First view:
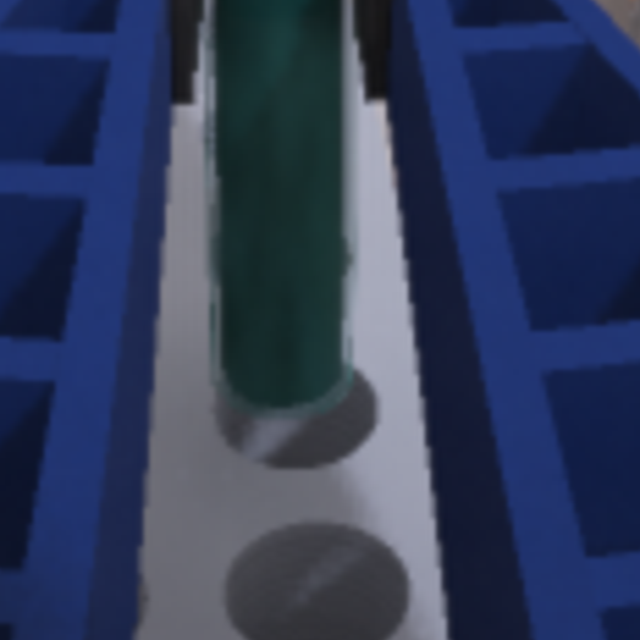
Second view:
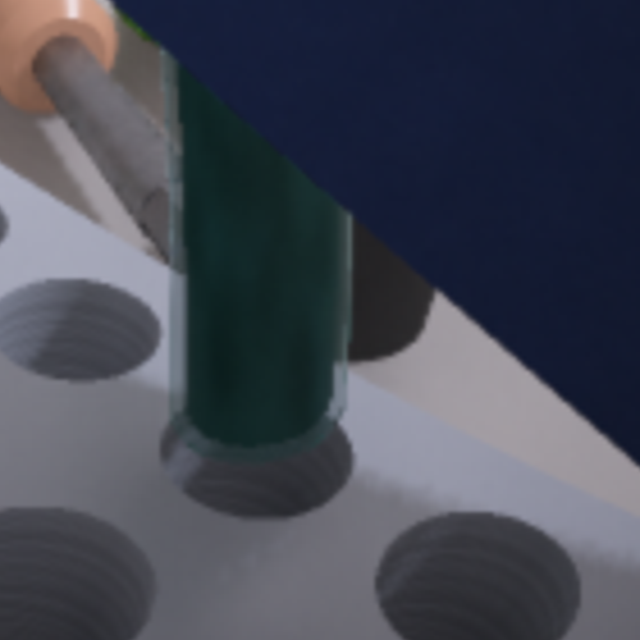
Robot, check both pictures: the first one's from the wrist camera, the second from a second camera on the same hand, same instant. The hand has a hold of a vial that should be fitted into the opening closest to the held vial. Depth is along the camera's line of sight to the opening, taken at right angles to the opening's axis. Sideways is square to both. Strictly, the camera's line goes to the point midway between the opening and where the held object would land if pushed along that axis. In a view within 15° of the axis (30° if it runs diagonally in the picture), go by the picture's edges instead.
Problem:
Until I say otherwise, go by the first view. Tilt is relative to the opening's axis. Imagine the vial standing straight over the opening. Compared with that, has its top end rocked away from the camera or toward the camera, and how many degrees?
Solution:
Away from the camera, 15 degrees.

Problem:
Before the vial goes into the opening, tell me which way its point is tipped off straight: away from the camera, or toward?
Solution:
Toward

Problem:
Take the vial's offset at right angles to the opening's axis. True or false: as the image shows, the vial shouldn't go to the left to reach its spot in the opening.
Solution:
True
